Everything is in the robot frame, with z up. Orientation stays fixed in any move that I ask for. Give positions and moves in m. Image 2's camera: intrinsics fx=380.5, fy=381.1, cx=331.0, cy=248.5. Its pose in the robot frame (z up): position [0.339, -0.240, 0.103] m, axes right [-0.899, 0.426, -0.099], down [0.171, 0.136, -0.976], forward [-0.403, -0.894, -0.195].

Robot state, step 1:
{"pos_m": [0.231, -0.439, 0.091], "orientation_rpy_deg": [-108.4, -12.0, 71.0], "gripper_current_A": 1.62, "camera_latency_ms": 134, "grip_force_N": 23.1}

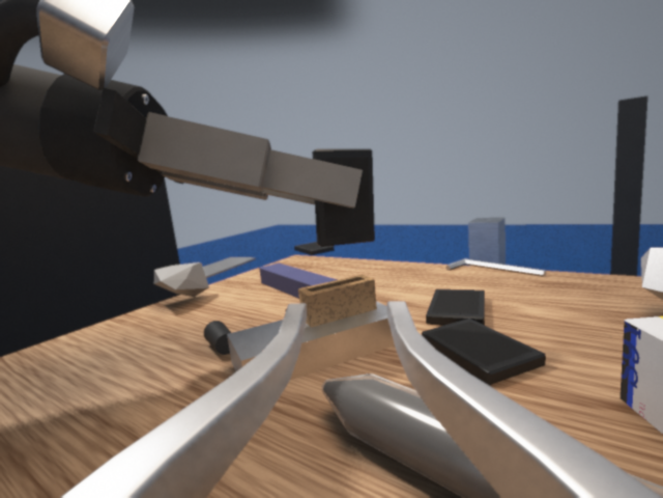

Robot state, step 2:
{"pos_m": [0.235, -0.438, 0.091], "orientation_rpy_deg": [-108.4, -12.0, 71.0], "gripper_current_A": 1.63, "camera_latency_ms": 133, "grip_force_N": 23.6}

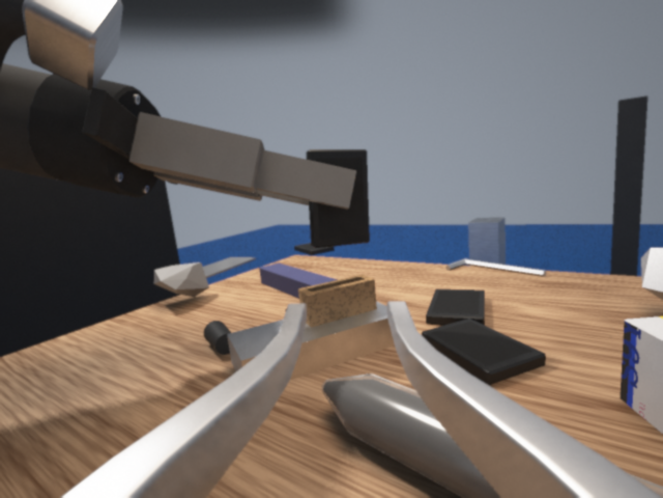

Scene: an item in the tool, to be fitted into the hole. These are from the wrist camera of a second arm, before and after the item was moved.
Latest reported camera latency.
133 ms

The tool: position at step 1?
[0.231, -0.439, 0.091]

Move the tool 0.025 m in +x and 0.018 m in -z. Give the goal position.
[0.260, -0.438, 0.073]
